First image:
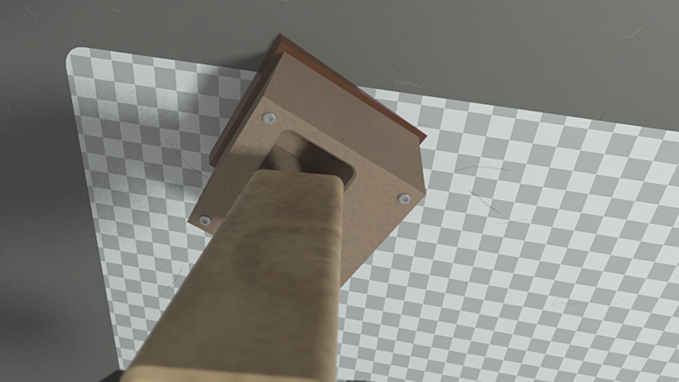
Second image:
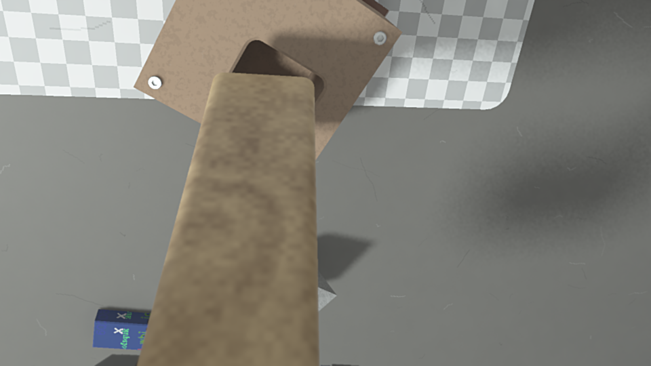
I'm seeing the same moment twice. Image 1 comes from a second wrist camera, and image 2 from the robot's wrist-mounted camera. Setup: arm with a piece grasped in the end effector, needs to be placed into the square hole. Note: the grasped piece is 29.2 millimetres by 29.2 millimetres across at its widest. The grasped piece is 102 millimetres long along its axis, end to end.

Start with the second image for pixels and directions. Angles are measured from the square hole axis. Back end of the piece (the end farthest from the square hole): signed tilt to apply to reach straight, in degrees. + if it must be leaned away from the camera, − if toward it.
-16°
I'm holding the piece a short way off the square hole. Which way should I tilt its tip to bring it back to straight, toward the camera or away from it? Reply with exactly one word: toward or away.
away
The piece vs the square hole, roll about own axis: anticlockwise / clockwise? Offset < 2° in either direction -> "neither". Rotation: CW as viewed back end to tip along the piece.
anticlockwise
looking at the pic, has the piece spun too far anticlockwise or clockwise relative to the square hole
anticlockwise
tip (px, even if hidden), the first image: (295, 214)
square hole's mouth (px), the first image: (300, 180)
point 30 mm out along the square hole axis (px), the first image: (287, 231)
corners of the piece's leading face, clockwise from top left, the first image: (256, 171), (340, 178), (333, 255), (253, 249)
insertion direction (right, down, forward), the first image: [0.07, -0.55, 0.83]
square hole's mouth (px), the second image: (269, 96)
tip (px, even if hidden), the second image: (264, 114)
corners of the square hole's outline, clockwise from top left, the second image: (252, 36), (328, 82), (284, 150), (210, 110)
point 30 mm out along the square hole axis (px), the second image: (266, 127)
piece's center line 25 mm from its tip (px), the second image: (258, 168)
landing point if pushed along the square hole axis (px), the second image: (266, 95)
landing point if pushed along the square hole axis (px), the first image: (303, 181)
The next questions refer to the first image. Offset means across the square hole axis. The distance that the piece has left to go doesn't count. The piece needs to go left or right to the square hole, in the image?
Left
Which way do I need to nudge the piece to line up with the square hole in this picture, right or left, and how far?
Left, 1 mm
